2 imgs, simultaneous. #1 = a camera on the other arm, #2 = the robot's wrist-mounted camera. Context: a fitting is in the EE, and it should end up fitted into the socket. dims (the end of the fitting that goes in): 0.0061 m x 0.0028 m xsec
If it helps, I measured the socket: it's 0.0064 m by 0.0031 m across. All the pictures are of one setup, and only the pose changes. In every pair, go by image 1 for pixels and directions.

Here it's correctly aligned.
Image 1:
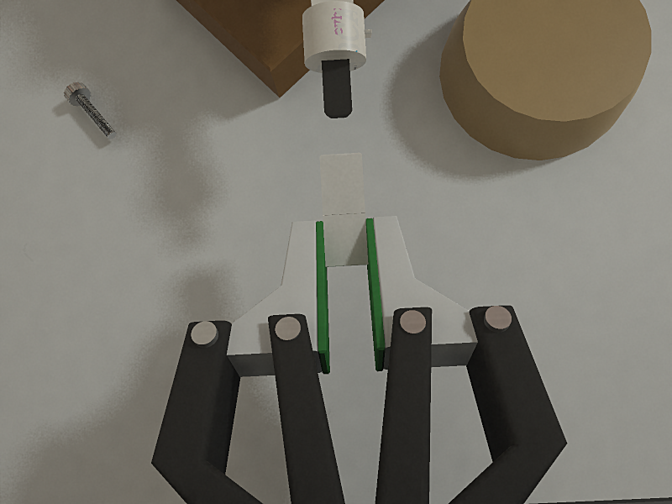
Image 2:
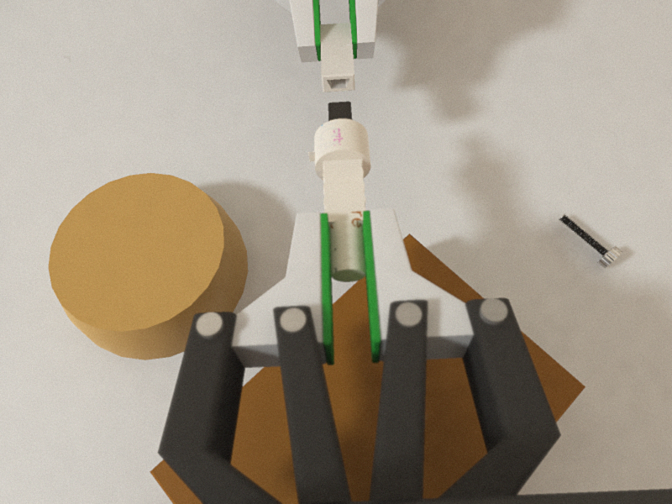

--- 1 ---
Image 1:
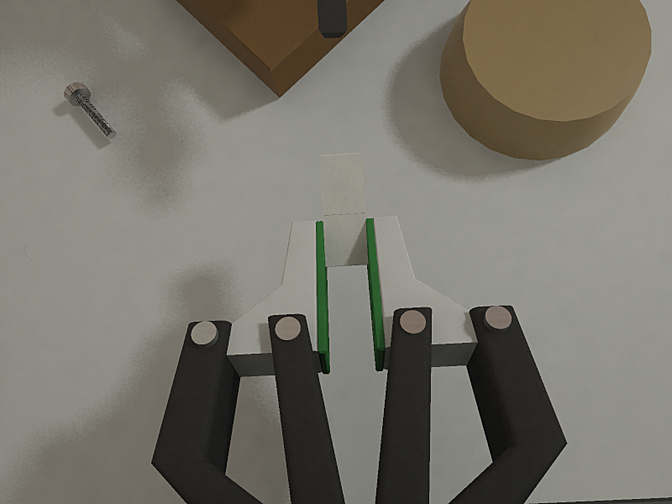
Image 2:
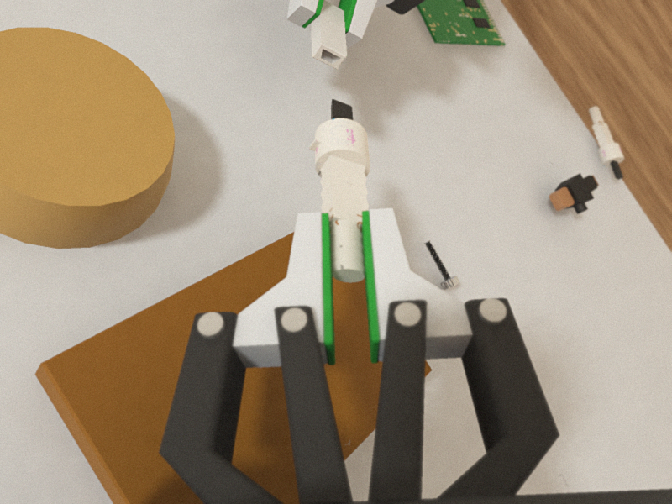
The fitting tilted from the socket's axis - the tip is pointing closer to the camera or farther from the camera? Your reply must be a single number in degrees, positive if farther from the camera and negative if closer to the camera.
0

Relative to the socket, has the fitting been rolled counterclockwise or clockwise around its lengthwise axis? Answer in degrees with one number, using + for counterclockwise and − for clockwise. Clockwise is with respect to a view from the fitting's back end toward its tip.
5

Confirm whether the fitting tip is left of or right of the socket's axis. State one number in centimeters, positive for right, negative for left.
0.0
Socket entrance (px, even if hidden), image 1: (340, 156)
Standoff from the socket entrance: 2.5 cm

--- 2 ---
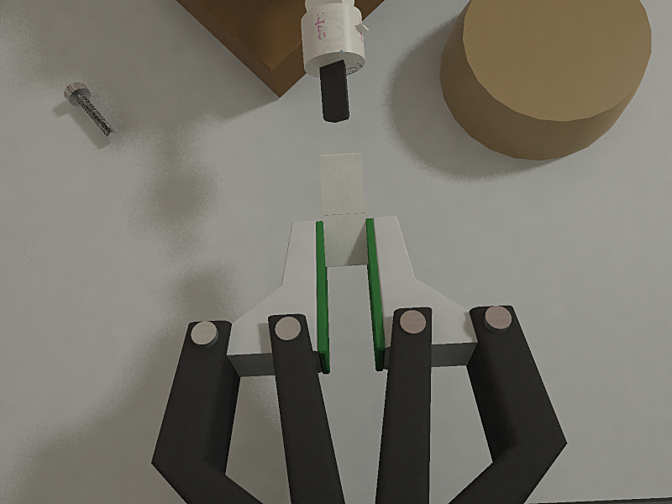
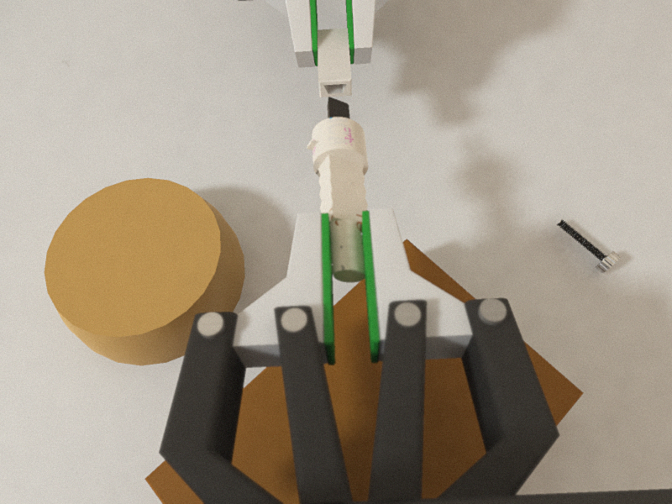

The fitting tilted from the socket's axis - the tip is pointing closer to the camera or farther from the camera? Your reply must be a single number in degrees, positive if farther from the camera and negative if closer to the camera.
-2

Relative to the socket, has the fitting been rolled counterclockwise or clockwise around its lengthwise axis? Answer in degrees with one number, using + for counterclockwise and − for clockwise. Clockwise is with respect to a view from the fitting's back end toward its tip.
-30

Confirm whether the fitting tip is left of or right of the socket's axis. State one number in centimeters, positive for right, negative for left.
0.0
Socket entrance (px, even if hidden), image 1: (340, 156)
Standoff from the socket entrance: 0.8 cm

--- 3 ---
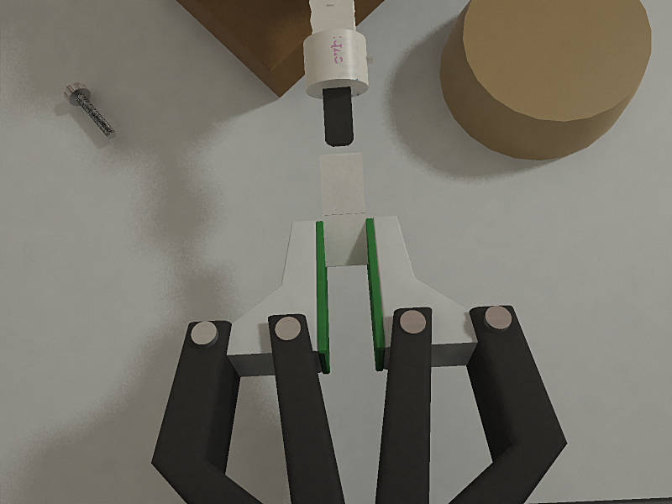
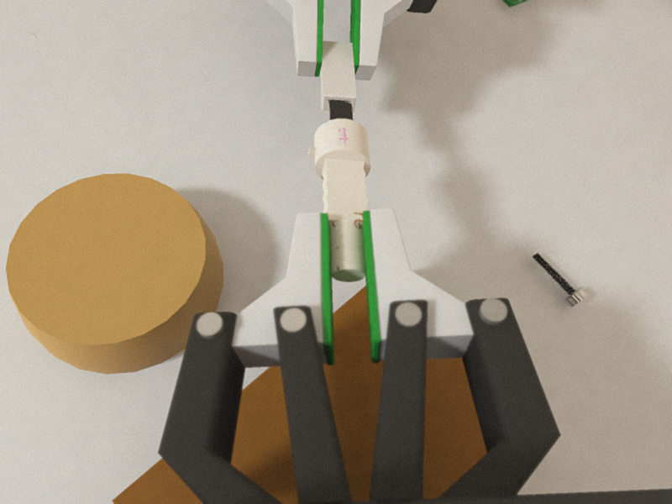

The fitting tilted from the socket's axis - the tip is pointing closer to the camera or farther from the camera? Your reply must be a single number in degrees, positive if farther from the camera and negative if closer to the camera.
0

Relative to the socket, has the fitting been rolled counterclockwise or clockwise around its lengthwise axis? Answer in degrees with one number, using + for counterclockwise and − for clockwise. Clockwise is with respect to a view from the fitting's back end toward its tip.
-4
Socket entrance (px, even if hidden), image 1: (340, 156)
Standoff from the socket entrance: 0.2 cm
